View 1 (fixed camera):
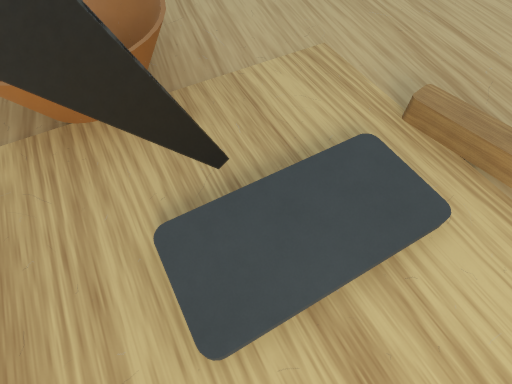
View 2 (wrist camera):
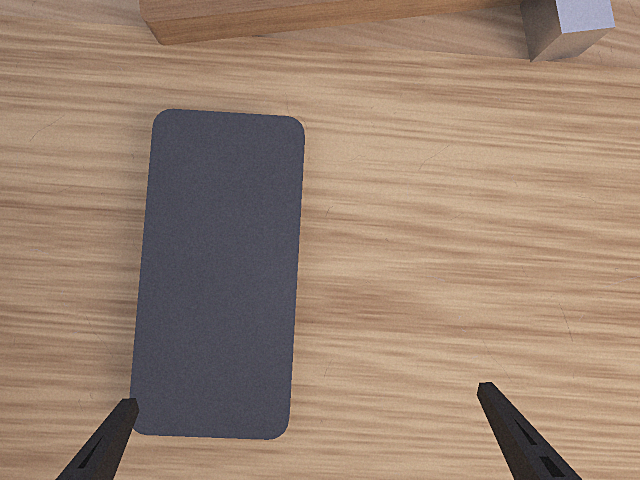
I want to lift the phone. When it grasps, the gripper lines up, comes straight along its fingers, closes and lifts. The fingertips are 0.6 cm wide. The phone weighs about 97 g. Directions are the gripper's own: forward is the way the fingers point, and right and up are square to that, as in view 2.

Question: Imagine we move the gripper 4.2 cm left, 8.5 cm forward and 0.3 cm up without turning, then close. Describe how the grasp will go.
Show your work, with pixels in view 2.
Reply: Open fingertips: (113, 266) and (330, 259)
Their height above the table: 0.7 cm
Way in: clear.
The fingers overlap it by 0.5 cm from their tips.
Width at the pads: 7.7 cm
Once gripped, the pads press on it about 5° from head-on.
Weight: about 97 g
Center of mass: (221, 269)
The pads can hold that.
Answer: It's held firmly, and lifts cleanly.
